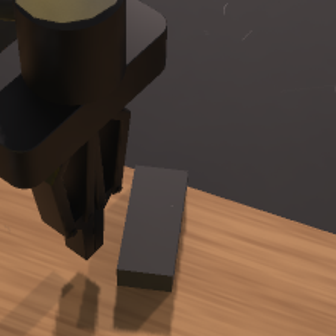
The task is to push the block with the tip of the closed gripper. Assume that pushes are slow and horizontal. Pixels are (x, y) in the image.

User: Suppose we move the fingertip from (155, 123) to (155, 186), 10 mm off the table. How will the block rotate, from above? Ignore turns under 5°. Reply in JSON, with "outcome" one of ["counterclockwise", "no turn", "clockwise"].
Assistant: {"outcome": "no turn"}

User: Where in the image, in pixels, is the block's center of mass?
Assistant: (153, 227)

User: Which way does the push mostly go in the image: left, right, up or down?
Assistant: down
